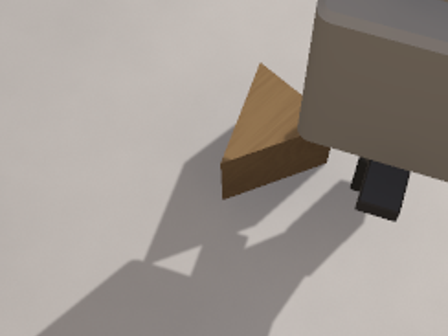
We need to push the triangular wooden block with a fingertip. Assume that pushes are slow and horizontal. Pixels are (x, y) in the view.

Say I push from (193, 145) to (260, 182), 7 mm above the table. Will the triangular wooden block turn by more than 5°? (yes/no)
yes
